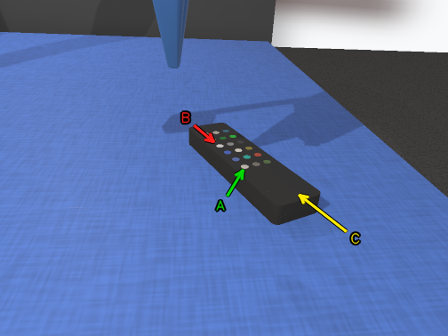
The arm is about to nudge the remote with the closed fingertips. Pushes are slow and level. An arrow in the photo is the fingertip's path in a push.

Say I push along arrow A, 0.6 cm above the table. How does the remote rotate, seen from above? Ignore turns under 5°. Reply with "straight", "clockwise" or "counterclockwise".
counterclockwise
